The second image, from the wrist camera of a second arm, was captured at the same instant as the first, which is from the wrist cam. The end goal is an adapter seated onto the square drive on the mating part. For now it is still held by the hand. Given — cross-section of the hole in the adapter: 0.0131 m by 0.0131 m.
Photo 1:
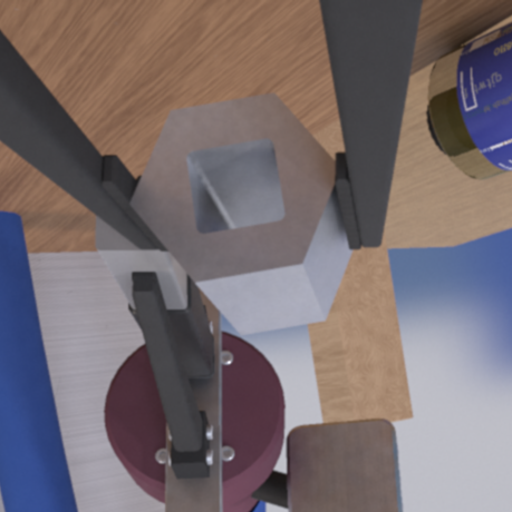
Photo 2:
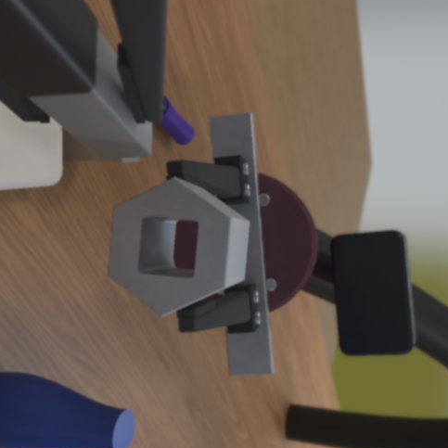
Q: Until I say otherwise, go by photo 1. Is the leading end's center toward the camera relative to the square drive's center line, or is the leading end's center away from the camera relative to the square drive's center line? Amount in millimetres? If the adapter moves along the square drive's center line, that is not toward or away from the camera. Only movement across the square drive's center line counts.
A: 14.6 mm toward

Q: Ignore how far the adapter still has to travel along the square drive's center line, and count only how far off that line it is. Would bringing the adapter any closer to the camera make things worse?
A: Yes

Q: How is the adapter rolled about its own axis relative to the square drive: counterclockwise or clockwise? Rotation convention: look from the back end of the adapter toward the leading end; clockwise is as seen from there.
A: Counterclockwise

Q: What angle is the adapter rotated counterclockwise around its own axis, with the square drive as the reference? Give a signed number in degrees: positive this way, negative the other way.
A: 7
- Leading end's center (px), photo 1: (272, 258)
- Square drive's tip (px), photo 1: (130, 218)
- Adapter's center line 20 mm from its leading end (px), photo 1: (252, 218)
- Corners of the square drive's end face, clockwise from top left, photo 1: (96, 187), (165, 187), (165, 250), (95, 250)
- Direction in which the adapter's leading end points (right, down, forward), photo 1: [0.02, 0.16, 0.99]
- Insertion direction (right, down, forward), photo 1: [-0.15, 0.18, 0.97]
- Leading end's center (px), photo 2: (167, 246)
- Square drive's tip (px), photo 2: (125, 131)
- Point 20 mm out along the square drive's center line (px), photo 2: (148, 156)
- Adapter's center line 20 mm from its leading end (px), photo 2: (187, 246)
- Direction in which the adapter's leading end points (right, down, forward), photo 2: [-0.17, -0.01, -0.98]
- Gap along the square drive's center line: 3.9 mm
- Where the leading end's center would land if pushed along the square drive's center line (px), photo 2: (163, 244)
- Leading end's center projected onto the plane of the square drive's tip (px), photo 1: (272, 265)

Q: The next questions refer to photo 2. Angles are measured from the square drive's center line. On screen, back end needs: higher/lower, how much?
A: Lower, 9°

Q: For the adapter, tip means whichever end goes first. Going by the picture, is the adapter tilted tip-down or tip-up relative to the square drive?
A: tip-down
